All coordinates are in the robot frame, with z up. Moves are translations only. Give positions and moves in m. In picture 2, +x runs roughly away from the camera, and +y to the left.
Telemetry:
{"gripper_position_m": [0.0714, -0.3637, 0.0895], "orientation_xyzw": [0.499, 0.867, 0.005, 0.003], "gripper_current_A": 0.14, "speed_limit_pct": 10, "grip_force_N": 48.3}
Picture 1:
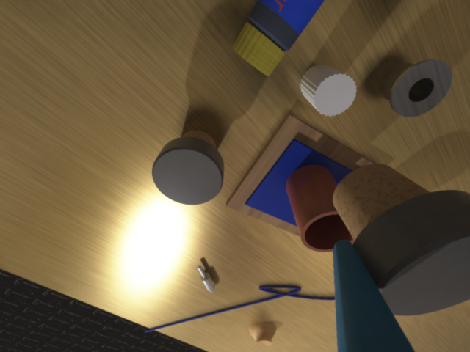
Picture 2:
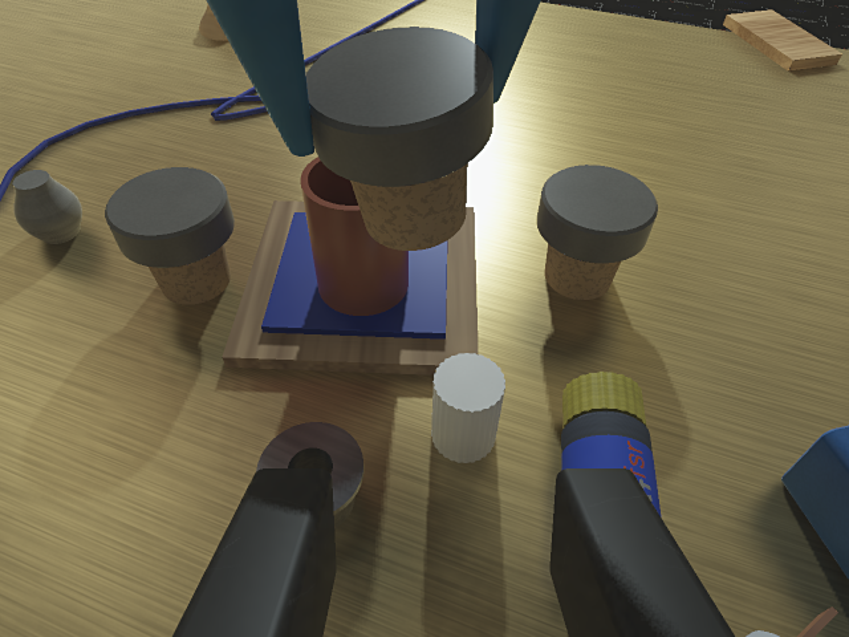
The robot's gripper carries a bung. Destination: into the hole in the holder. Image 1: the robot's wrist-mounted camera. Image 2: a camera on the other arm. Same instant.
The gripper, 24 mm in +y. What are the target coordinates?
[0.0714, -0.3397, 0.0895]
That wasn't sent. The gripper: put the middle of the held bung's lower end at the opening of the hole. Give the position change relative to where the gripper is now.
[0.0334, 0.0195, -0.0134]
